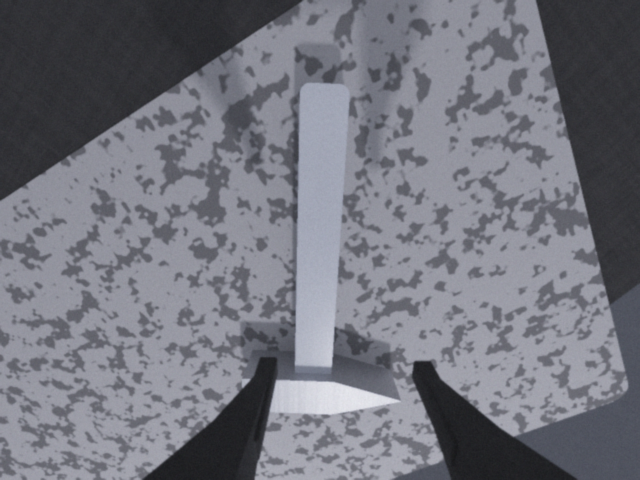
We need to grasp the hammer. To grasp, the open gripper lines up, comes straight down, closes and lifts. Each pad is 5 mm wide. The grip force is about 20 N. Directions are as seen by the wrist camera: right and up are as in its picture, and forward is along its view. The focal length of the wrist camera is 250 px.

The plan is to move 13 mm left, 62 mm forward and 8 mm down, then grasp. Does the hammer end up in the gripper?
Yes.

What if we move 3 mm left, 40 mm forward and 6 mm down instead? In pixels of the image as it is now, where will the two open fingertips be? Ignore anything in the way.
[285, 338] and [378, 340]

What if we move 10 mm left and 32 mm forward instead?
[269, 332] and [367, 334]
